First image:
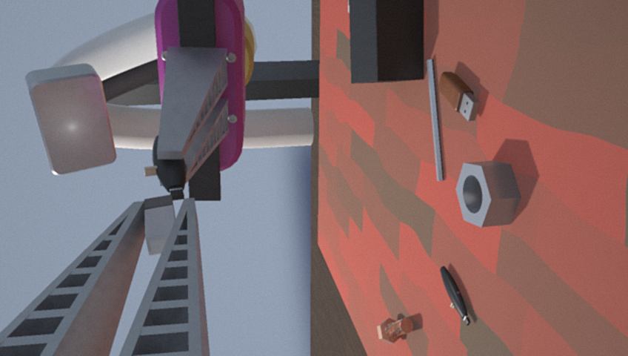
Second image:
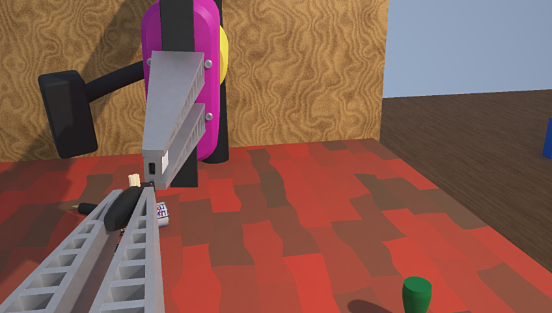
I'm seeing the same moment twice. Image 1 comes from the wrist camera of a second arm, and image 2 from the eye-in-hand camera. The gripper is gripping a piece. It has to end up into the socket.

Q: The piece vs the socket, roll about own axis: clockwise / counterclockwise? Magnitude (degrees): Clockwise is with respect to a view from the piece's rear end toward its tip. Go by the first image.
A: counterclockwise, 5°

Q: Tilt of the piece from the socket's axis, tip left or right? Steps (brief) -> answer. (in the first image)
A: Tip at (177, 197)
20 mm back along its center line: (170, 167)
If it were straight, that would be at (173, 172)
The difference has a component of 2.8 px left
At about 2.84 px/mm, that's 2.8 / 2.84 = 1.0 mm
Its rear end leans asin(1.0 / 20) = 3° that way, so its tip points right
So: right

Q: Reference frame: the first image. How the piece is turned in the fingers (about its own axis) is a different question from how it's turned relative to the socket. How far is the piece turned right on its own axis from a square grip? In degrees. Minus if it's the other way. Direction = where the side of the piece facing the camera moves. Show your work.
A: Across its tip, its midline runs from (171, 198) to (184, 196)
Square in the fingers, that would run from (171, 198) to (184, 196)
So it's rolled about 0°
So: 0

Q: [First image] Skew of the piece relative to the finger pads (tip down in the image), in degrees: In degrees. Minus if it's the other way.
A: 7

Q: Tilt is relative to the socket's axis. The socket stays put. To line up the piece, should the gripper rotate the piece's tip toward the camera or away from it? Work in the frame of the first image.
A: Rotate the tip 7° toward the camera.

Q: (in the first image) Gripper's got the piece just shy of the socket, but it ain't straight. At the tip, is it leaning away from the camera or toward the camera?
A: Away
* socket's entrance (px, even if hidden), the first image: (159, 205)
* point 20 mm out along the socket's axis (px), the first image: (156, 178)
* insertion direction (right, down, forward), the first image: [0.31, 0.43, -0.85]
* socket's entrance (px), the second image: (151, 168)
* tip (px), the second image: (152, 186)
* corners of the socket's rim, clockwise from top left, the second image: (148, 163), (154, 163), (155, 174), (149, 174)
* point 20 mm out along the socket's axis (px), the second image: (142, 183)
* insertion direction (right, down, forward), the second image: [-0.10, -0.23, 0.97]
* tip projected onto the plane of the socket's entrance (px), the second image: (154, 183)
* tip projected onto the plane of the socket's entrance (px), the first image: (178, 204)

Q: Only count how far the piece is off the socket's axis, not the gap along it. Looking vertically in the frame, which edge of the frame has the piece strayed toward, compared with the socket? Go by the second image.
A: The bottom edge

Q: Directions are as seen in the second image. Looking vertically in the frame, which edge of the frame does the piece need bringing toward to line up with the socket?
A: The top edge
